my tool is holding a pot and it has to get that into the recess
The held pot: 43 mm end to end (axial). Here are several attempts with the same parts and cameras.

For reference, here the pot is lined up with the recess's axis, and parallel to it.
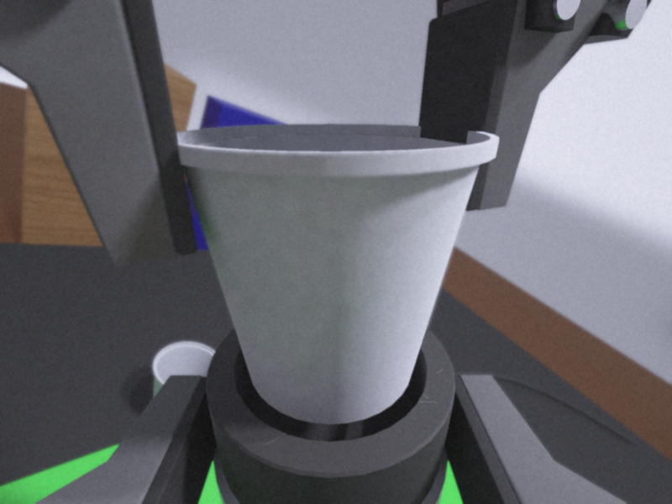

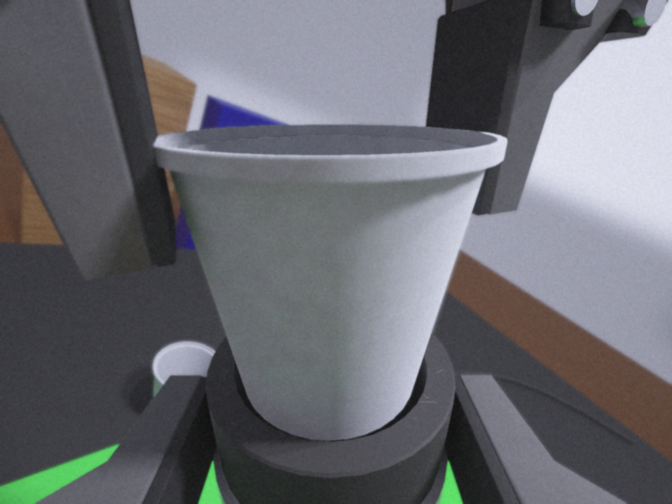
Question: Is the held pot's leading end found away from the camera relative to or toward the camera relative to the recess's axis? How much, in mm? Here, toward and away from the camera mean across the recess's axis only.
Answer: toward, 3 mm
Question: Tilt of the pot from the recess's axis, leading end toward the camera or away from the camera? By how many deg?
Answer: 0 deg
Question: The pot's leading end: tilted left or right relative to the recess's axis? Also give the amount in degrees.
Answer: 0 deg
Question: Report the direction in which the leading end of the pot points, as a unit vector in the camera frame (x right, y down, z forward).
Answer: [0.00, 0.91, 0.42]

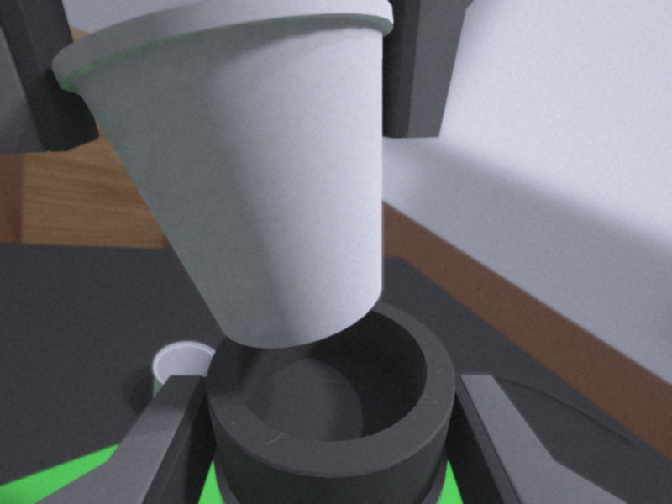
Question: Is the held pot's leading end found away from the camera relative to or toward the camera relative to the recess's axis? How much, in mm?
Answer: away, 5 mm
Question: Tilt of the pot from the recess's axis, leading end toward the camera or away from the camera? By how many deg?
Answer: toward, 1 deg
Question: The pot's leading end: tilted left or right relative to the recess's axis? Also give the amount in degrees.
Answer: right, 11 deg
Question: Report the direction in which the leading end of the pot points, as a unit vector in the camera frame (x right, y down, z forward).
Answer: [0.19, 0.89, 0.40]

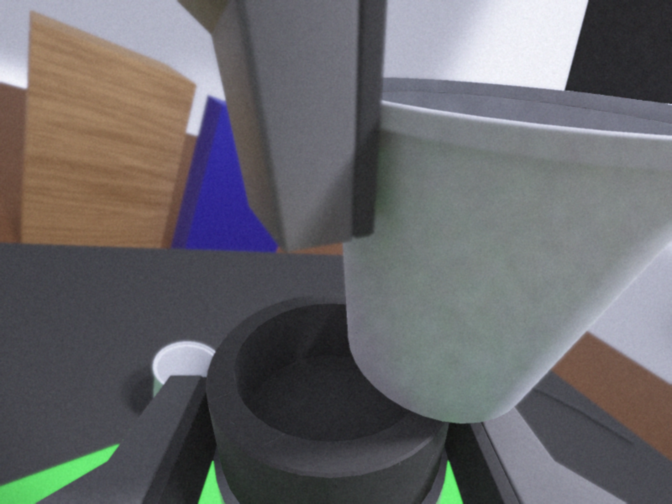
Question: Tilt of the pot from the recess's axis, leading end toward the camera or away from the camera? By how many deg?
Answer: away, 7 deg
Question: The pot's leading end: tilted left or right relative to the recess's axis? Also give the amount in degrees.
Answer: left, 5 deg
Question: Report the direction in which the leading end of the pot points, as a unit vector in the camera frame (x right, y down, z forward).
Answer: [-0.06, 0.85, 0.53]

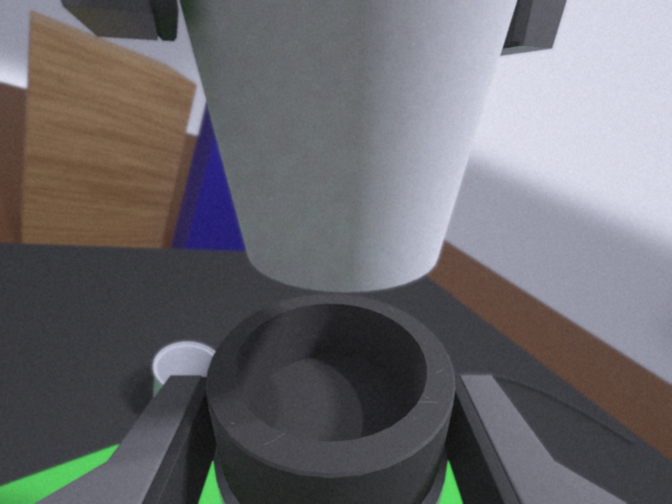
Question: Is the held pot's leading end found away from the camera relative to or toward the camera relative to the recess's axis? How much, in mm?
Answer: away, 1 mm
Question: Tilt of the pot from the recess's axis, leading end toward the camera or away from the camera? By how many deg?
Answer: 0 deg
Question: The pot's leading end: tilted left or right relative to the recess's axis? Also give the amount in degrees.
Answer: 0 deg
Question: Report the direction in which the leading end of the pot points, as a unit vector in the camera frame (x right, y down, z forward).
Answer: [0.00, 0.91, 0.42]
